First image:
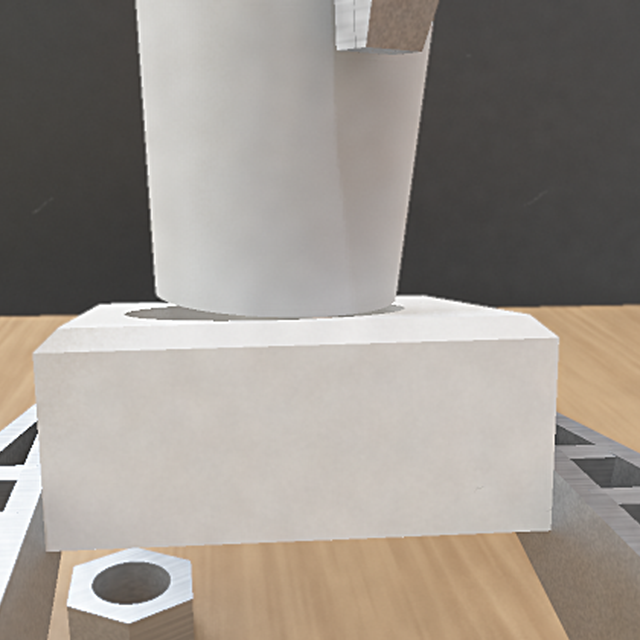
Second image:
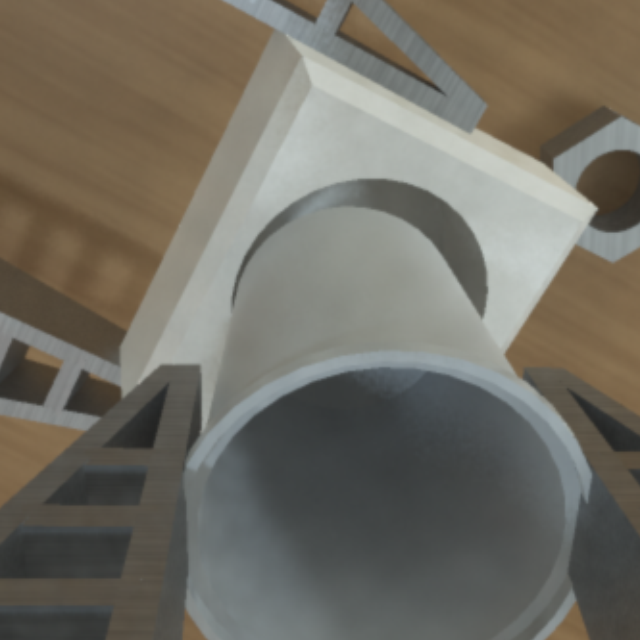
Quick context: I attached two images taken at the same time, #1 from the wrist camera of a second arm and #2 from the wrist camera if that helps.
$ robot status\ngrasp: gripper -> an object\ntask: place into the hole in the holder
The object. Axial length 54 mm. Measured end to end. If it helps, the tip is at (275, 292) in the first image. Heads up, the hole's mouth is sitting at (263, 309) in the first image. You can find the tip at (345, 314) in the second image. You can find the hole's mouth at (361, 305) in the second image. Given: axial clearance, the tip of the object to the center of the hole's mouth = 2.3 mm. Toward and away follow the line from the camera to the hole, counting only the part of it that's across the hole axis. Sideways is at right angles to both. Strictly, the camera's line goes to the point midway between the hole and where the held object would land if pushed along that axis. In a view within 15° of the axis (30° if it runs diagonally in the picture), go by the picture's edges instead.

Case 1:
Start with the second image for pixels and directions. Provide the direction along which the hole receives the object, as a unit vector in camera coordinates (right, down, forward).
[-0.16, -0.48, 0.86]
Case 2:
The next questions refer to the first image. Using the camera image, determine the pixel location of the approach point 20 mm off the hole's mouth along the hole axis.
(260, 150)
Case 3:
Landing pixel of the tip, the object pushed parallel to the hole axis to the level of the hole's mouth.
(275, 310)
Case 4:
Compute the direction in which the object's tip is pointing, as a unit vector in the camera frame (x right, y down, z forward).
[-0.02, 0.95, 0.30]
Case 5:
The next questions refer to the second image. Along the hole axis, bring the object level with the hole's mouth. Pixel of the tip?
(342, 307)
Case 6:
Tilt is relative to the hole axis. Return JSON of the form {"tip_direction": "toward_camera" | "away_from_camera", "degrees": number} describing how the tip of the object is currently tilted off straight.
{"tip_direction": "away_from_camera", "degrees": 5}
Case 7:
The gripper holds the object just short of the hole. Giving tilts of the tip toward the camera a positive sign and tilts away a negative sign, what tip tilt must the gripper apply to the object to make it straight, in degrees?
+5°
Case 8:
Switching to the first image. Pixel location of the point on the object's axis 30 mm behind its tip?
(283, 37)
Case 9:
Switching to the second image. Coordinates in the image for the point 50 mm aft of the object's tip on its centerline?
(379, 521)
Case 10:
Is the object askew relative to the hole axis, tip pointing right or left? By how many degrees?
right, 6°
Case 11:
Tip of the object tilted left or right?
Right
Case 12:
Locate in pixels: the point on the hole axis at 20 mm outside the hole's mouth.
(396, 372)
